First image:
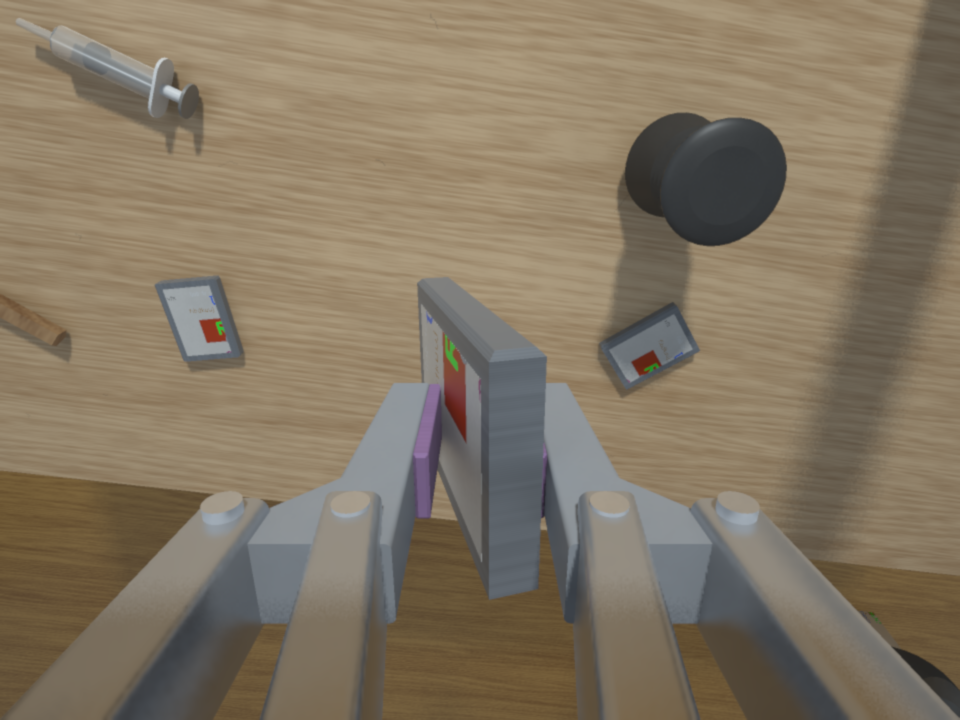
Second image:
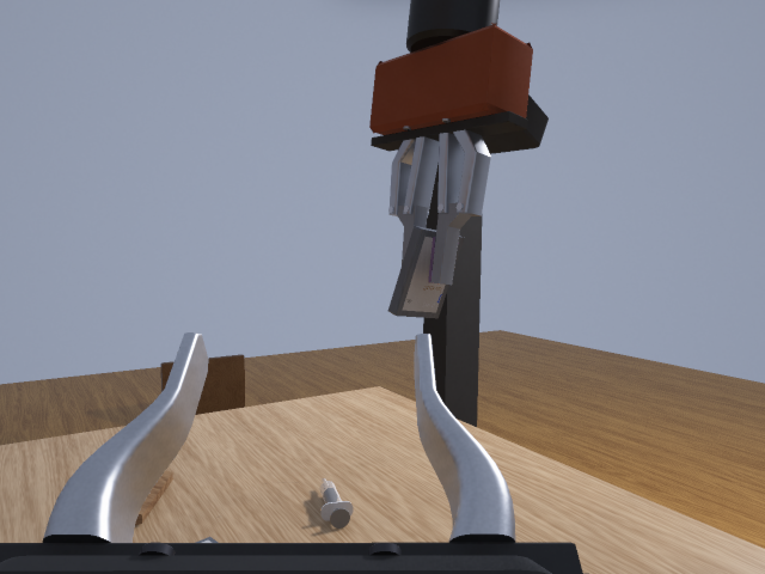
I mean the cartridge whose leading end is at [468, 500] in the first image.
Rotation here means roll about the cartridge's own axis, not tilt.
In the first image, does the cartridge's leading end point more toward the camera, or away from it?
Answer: away

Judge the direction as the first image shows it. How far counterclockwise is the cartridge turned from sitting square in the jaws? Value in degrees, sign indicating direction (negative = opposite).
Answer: 16
